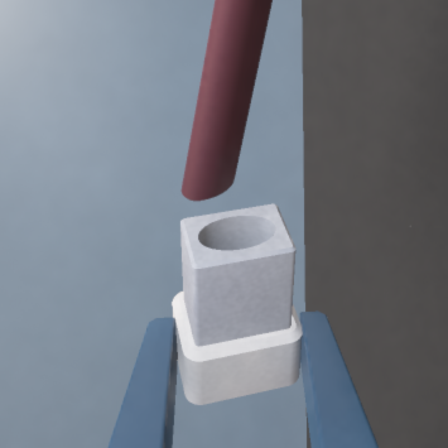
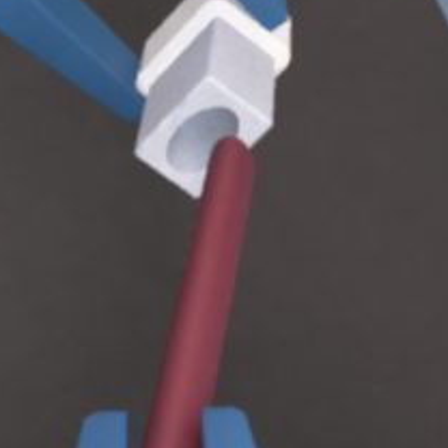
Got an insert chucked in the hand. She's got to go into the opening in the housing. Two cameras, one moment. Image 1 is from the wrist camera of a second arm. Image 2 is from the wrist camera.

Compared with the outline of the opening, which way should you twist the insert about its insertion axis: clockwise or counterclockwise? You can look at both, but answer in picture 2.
Twist it clockwise.
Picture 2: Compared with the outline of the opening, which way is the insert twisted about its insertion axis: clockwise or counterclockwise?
It's twisted counterclockwise.
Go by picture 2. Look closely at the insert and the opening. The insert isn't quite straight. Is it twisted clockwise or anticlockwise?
anticlockwise
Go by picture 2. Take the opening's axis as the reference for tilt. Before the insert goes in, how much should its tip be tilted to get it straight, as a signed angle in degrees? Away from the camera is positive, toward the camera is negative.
+10°
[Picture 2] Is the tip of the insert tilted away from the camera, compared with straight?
No
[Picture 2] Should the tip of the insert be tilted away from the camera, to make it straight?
Yes
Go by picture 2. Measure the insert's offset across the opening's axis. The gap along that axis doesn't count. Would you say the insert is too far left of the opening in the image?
No
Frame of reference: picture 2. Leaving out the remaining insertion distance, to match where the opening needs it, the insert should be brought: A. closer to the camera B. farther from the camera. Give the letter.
B
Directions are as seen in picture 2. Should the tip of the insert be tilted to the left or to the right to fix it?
The tip should be tilted to the left.
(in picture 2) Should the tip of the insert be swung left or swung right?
It should be swung left.
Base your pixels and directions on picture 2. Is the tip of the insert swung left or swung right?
It's swung right.
